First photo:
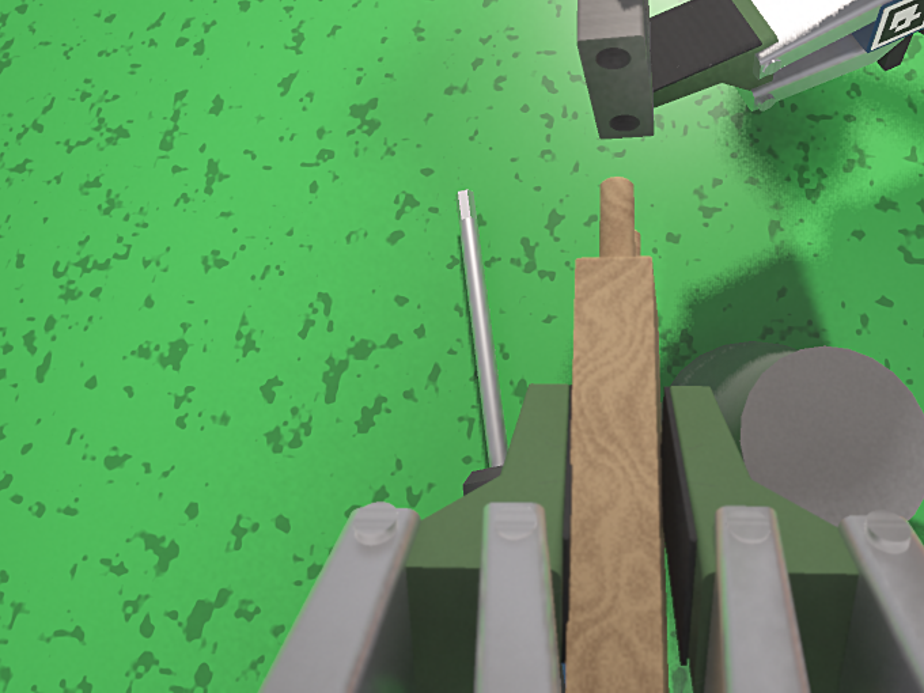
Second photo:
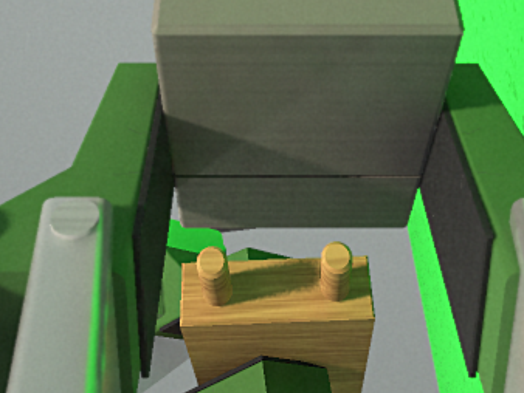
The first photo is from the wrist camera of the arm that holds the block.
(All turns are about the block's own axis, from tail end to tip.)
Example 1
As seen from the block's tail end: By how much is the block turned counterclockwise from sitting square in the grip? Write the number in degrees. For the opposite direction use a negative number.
7.1

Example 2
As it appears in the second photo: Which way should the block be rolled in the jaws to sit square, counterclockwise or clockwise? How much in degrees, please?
Counterclockwise, 7.1°
